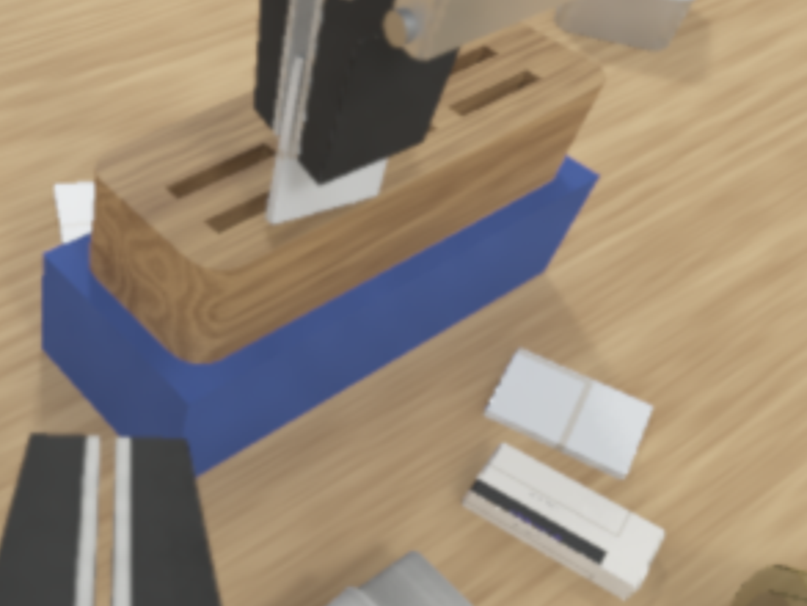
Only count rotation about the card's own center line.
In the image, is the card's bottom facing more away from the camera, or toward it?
away
